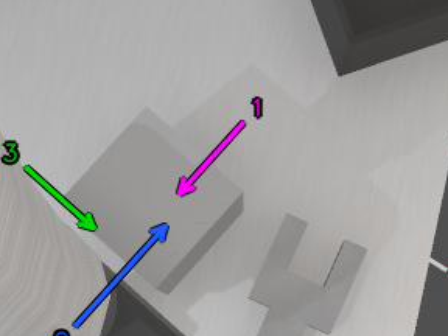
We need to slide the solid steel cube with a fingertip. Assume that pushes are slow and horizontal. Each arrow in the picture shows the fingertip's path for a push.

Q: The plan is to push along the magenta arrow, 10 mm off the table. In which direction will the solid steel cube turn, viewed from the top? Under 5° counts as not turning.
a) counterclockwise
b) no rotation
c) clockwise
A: b
